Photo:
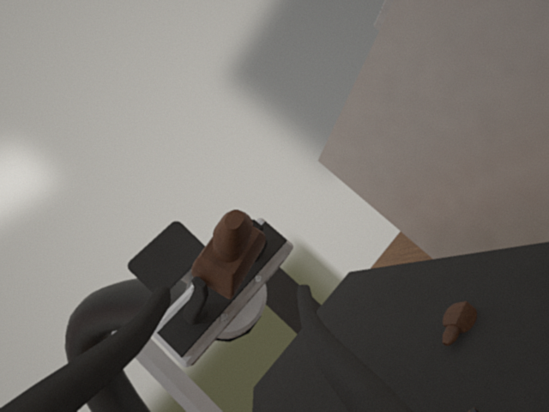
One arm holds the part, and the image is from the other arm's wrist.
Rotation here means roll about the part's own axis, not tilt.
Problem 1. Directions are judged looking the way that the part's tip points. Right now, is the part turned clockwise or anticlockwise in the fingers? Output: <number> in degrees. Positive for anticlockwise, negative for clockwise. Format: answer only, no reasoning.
-12
